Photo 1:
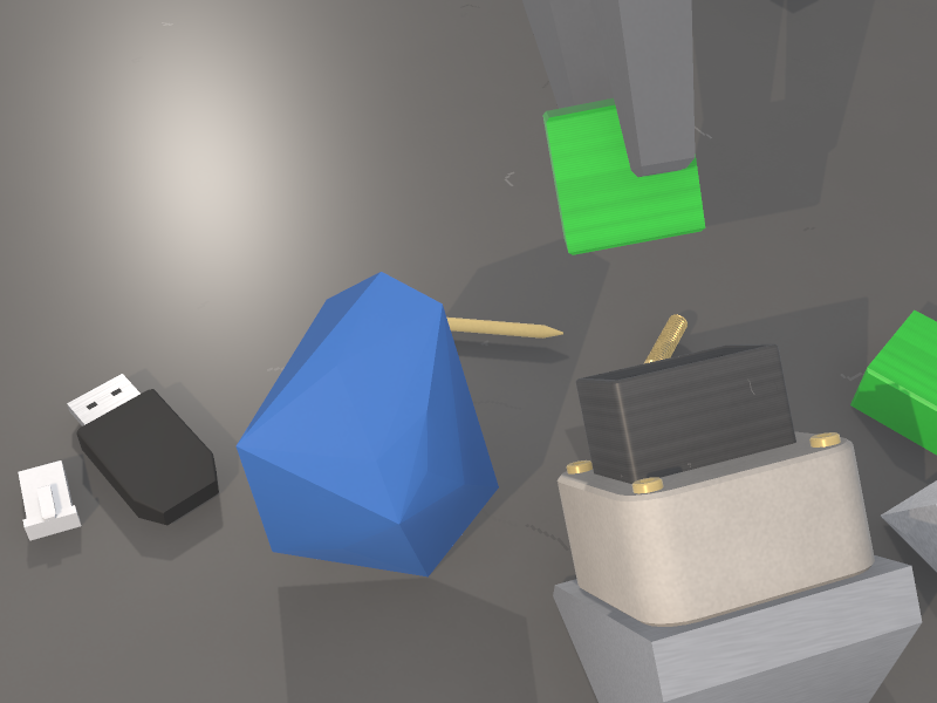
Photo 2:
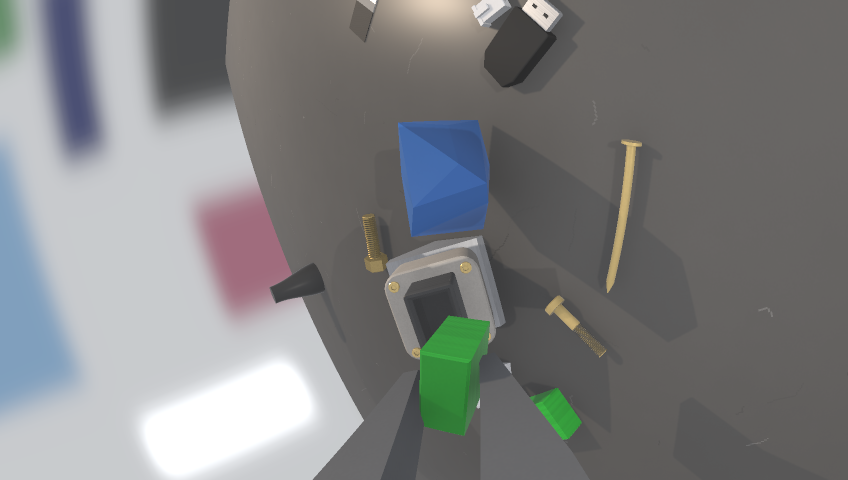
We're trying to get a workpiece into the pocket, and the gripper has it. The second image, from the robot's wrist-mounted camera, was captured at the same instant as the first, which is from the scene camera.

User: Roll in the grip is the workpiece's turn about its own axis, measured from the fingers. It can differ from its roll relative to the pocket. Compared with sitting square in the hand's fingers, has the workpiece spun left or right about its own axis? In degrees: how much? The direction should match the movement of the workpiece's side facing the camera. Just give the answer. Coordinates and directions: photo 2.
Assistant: right, 19.0°
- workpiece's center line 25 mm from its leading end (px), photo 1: (613, 109)
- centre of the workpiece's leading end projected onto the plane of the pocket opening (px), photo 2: (467, 324)

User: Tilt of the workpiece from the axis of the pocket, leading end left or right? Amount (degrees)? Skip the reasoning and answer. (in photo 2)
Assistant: right, 13.8°

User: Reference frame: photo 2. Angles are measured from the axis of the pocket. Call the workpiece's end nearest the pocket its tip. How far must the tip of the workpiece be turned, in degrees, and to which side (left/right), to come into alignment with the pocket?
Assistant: 13.8 degrees, left
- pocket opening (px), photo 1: (674, 362)

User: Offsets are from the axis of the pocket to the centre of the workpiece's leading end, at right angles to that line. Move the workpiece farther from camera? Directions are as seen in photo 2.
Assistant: Yes
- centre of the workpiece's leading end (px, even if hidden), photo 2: (467, 353)
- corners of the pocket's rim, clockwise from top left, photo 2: (411, 301), (446, 292), (465, 351), (431, 359)
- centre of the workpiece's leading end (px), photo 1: (633, 236)
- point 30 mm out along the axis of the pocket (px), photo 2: (431, 364)

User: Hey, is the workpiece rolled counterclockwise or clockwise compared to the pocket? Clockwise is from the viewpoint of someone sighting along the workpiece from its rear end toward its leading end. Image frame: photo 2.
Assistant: clockwise

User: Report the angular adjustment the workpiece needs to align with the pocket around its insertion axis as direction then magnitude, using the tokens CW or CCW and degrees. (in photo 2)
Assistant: CCW 18.5
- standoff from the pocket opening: 25 mm
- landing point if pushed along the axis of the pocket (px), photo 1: (657, 359)
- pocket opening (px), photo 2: (439, 327)
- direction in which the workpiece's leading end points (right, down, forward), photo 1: [0.19, 0.94, 0.29]

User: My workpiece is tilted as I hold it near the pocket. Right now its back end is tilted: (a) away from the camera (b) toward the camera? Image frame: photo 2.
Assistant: a

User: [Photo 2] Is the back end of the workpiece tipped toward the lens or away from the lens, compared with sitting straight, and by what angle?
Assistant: Away from the lens, 1.8°

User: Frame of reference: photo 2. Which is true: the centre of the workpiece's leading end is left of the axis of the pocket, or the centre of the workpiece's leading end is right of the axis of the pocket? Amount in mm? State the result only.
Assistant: right, 11 mm
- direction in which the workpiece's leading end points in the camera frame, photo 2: [0.36, -0.16, 0.92]
